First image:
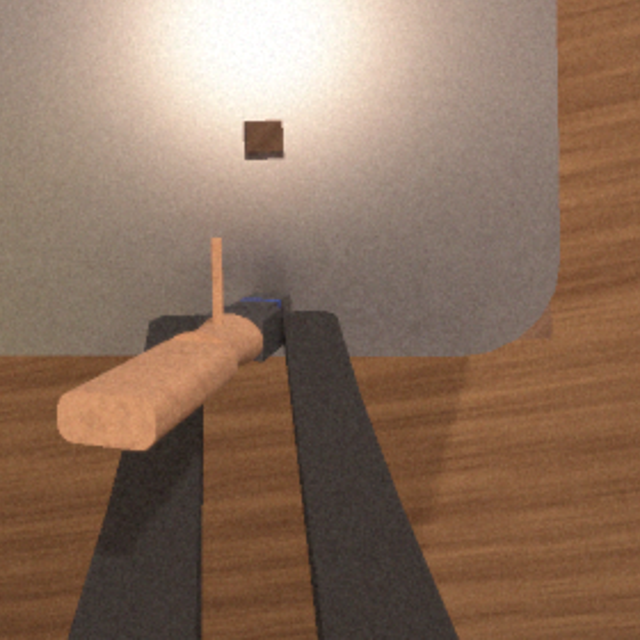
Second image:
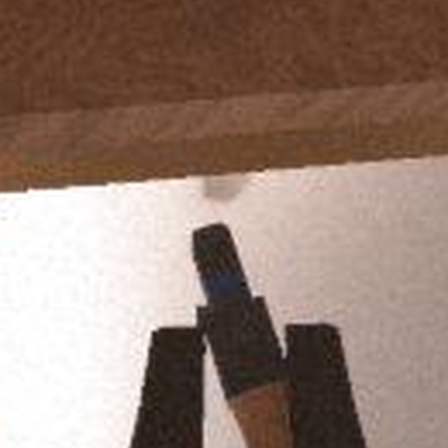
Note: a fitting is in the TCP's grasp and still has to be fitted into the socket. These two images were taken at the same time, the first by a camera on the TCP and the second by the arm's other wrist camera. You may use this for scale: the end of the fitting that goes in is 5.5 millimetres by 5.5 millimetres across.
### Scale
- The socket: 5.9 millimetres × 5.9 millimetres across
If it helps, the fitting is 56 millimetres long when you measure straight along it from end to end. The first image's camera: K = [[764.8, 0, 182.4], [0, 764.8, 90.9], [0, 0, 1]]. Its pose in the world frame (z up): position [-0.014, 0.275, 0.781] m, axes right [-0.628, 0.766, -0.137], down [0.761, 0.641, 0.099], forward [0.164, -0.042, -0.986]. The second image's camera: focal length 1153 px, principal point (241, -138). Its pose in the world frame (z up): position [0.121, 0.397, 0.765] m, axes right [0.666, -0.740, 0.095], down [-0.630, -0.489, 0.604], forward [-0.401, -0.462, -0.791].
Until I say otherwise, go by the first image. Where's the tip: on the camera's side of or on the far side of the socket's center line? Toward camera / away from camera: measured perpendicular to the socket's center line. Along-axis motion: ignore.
far side
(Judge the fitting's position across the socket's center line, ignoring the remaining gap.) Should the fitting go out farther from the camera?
No
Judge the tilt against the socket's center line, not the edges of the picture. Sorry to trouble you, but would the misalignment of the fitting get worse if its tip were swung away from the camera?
Yes
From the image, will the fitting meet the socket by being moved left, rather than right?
Yes
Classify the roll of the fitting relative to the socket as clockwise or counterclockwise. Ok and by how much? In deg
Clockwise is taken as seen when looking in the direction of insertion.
0.6° counterclockwise
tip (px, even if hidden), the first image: (275, 310)
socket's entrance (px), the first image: (263, 140)
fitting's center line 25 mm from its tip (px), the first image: (223, 344)
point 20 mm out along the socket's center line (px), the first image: (258, 165)
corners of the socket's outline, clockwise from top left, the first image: (242, 121), (282, 119), (284, 158), (244, 160)
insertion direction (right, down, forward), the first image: [0.14, -0.10, 0.99]
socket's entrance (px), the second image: (215, 314)
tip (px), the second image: (207, 231)
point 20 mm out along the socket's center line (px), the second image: (226, 444)
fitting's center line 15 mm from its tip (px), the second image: (241, 336)
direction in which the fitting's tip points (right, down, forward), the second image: [-0.32, -0.72, 0.61]
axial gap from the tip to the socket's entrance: 3 mm
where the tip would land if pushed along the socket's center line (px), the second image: (205, 214)
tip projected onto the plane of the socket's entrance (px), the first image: (276, 303)
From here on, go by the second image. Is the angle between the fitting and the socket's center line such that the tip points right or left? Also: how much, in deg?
12.7° left
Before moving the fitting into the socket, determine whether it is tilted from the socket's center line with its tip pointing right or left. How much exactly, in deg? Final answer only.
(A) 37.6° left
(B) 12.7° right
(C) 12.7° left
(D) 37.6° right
C
